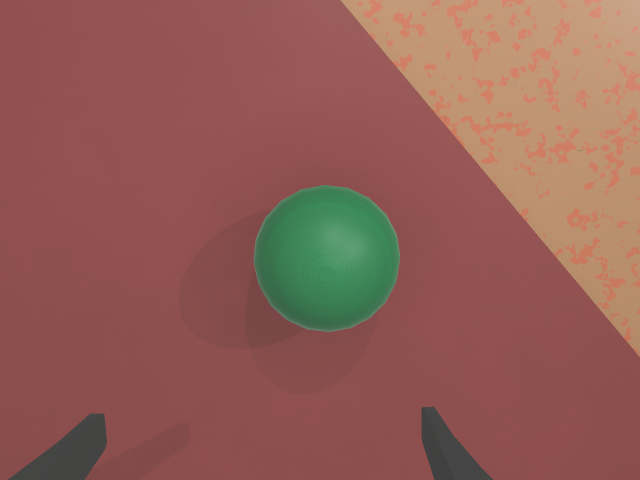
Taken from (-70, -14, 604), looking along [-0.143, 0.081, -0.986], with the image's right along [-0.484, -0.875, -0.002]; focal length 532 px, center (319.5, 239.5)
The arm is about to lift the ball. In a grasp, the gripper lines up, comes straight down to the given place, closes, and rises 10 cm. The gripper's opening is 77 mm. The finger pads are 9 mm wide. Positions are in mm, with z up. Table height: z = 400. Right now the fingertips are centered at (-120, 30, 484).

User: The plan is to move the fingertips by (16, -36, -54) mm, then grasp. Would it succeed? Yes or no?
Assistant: Yes

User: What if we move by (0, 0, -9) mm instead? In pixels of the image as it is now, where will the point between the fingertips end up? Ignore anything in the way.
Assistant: (267, 408)

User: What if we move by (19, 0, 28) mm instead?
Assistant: (197, 420)

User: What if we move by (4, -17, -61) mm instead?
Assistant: (319, 307)

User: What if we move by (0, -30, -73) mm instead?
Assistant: (353, 290)

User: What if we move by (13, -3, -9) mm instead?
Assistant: (251, 359)

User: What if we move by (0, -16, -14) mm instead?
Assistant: (321, 371)
